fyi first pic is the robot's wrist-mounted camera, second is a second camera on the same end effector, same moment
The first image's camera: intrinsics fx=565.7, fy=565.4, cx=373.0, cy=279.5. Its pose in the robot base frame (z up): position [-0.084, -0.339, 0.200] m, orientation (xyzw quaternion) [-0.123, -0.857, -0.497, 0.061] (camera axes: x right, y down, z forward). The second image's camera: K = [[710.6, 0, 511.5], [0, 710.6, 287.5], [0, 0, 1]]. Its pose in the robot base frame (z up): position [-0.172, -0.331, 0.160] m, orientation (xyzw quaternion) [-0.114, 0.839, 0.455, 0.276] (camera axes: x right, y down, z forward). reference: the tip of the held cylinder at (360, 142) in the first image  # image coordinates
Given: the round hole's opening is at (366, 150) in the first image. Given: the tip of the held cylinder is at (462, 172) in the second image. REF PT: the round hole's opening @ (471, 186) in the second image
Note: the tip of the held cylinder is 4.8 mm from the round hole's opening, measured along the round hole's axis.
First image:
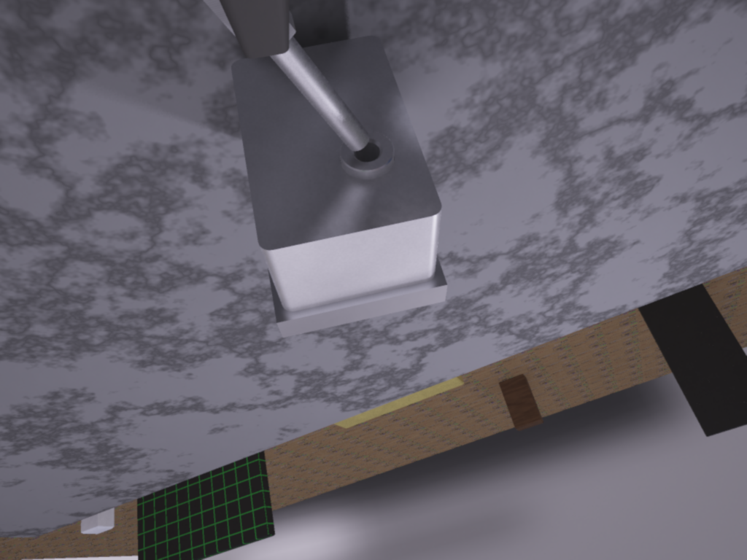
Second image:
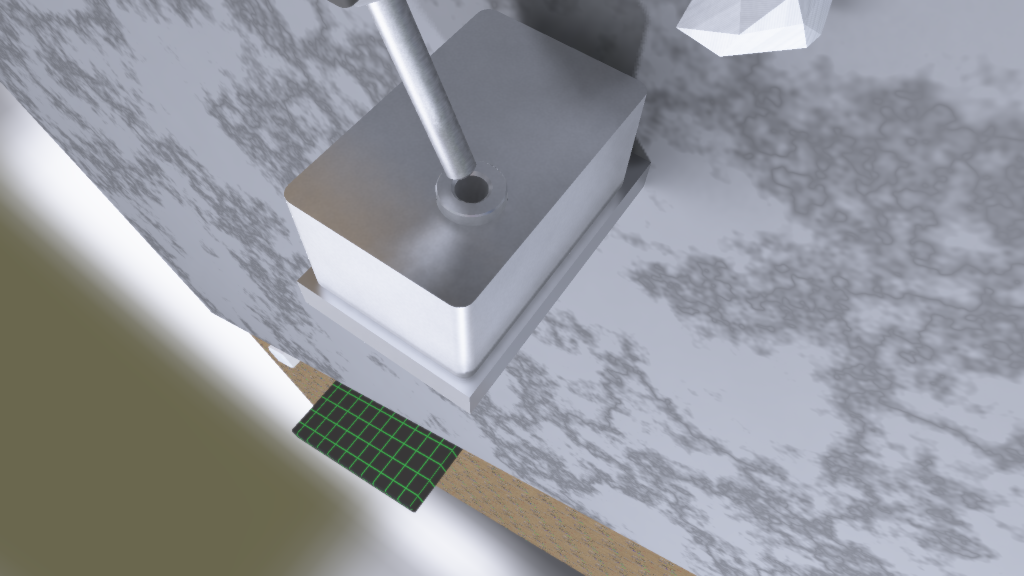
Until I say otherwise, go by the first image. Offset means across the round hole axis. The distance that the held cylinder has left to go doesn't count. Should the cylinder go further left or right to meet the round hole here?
right

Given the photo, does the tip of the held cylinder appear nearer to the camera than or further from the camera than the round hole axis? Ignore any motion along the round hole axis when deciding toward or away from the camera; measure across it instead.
Nearer

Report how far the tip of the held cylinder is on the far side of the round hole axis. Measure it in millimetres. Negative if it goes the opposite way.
-1.0

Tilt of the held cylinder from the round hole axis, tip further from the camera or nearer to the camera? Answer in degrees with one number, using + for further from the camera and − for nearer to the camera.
3

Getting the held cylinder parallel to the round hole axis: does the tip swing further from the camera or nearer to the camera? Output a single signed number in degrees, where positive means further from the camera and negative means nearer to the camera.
-3

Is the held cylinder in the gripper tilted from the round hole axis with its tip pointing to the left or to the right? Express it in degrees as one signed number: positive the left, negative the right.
-25

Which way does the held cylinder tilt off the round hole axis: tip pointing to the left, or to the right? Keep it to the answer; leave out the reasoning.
Right

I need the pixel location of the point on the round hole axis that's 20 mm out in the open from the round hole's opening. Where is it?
(363, 102)

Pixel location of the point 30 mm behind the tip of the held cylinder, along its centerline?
(308, 79)

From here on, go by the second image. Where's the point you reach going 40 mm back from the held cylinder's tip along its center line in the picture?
(393, 17)

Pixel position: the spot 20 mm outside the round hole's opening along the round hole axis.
(470, 130)

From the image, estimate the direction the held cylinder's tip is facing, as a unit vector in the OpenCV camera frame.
[0.31, 0.68, 0.67]

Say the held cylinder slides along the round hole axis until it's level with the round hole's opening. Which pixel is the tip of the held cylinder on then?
(463, 184)

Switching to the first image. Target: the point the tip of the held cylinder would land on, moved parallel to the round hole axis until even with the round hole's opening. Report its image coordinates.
(360, 152)

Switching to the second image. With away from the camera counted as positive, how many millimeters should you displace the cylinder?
-0.8 mm

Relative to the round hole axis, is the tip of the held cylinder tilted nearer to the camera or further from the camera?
Nearer

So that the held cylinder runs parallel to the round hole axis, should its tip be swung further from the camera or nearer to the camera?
Further
